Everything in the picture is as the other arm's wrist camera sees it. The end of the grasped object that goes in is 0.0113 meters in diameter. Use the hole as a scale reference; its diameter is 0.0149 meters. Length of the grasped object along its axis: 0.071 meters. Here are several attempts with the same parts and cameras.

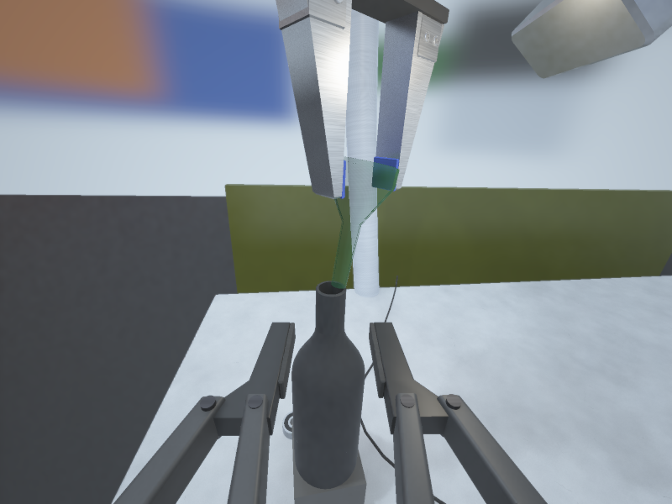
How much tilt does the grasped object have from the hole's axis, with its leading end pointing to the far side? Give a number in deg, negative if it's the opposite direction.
-8
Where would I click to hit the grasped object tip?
[338, 285]

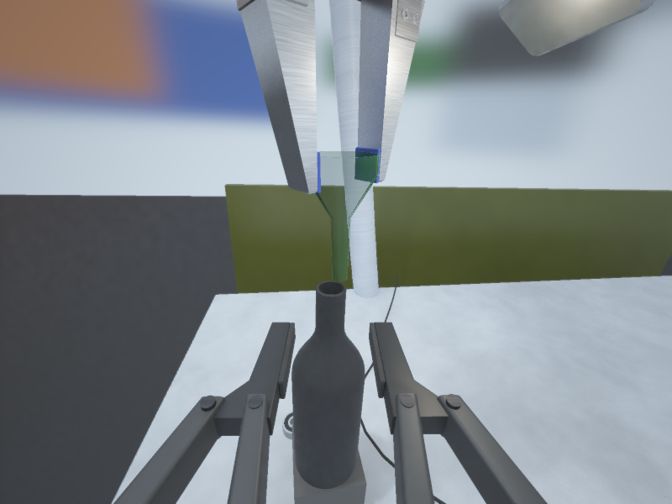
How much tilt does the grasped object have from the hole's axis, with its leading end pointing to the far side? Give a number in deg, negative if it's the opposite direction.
1
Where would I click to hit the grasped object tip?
[339, 278]

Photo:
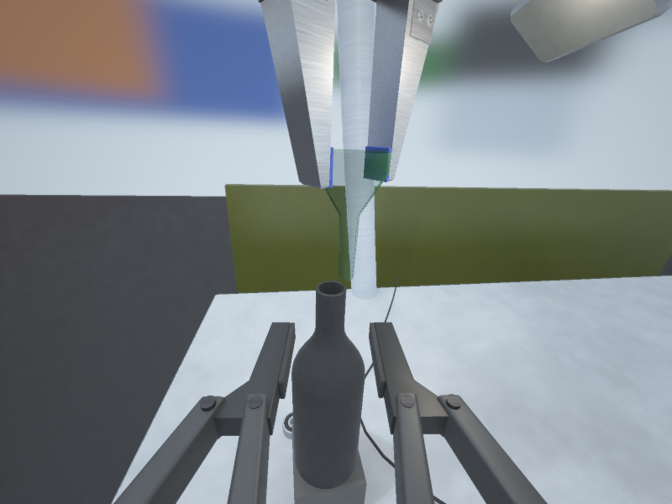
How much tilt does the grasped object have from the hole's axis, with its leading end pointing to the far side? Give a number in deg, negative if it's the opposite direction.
0
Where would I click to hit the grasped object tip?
[345, 277]
